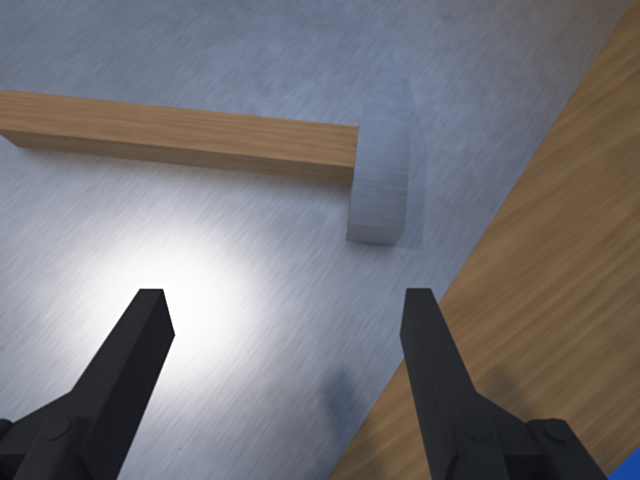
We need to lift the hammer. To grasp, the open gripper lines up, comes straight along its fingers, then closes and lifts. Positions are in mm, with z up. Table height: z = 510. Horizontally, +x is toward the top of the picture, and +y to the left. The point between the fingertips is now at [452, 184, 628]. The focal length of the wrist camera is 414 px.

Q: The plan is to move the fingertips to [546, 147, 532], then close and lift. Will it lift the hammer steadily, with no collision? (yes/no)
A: yes
